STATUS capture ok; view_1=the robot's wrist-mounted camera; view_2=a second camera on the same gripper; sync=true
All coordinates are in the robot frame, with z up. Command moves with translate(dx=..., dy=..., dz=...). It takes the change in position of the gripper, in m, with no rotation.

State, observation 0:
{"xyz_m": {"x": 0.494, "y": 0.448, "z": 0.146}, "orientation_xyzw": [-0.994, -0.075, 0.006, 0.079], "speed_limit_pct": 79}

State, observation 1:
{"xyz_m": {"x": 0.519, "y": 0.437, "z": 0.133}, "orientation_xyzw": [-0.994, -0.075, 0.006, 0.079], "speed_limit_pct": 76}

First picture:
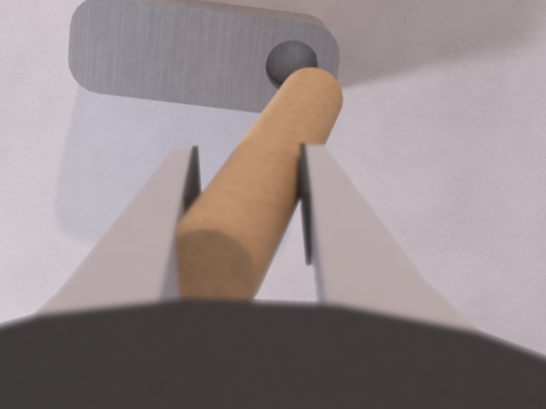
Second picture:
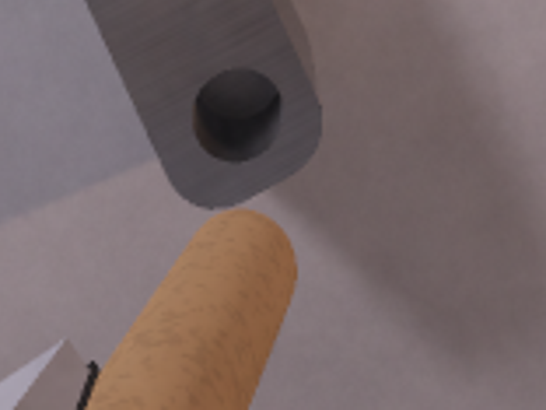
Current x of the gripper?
0.519
